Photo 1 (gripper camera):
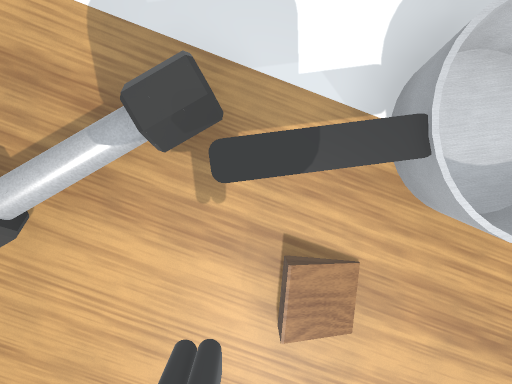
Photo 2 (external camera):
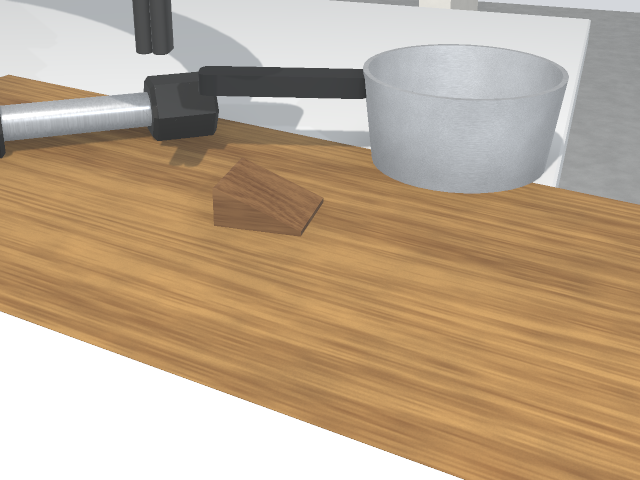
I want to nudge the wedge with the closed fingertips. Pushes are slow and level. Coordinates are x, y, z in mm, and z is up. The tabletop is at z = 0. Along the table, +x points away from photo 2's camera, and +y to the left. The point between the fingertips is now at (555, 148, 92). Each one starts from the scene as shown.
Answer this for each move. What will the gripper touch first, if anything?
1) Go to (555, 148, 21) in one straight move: Nothing
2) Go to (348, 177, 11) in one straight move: Nothing
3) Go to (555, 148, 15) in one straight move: Nothing
